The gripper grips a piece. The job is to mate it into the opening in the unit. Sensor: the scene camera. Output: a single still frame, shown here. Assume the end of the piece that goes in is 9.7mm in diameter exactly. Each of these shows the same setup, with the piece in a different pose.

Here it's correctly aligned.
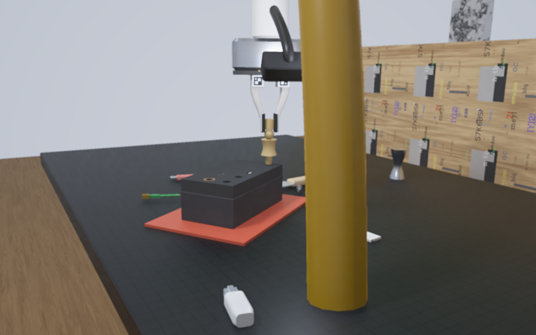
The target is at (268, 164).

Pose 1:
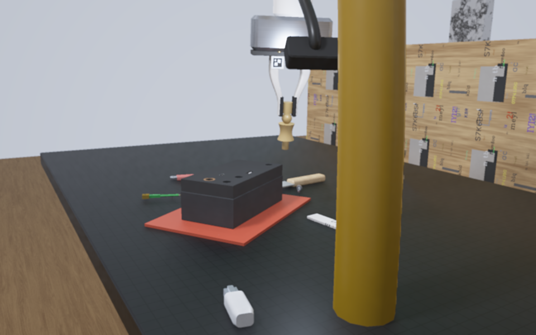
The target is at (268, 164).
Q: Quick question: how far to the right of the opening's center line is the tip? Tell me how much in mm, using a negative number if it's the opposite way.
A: 23.7

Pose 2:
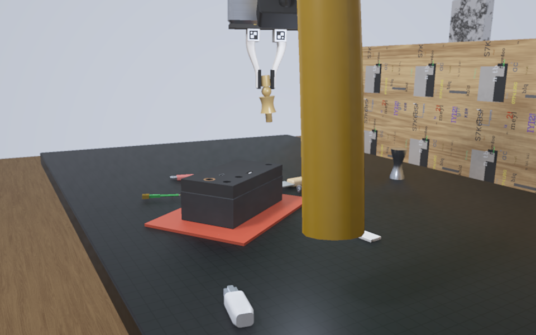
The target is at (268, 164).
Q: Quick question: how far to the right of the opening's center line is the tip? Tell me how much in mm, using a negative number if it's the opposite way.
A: 0.0

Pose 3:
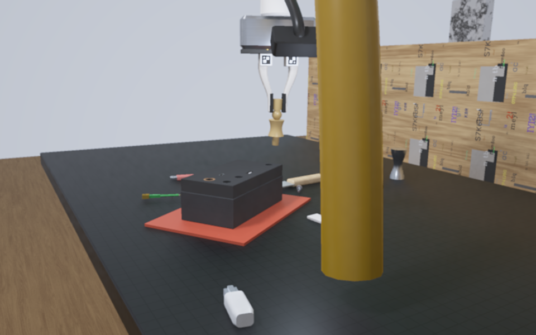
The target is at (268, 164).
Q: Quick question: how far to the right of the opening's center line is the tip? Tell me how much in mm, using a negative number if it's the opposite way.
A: 9.4

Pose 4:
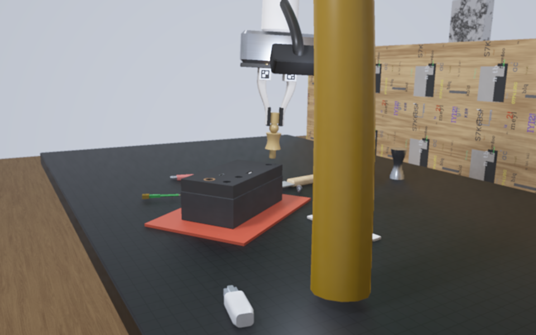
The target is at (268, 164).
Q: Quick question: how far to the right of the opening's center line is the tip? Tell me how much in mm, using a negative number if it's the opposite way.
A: 5.3

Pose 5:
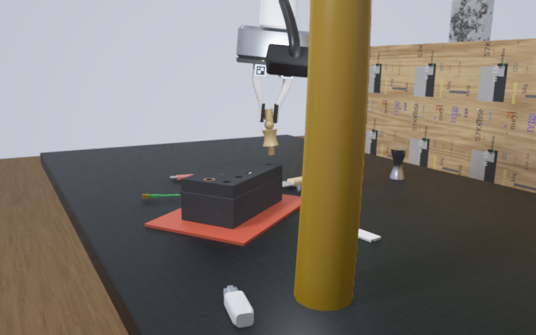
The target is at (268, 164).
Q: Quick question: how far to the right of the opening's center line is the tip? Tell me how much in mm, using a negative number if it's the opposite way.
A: 4.0

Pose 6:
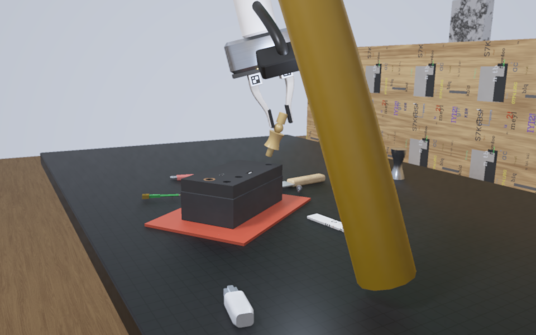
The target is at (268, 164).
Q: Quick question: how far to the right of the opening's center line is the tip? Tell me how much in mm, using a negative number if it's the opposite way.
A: -0.5
